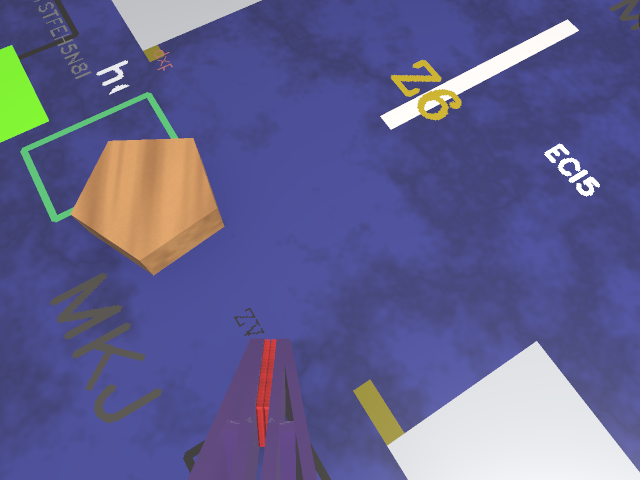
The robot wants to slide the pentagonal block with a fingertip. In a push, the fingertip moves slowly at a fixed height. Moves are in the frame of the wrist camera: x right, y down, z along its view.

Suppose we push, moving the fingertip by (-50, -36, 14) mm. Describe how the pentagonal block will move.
It slides, and turns clockwise by about 55° (seen from above).
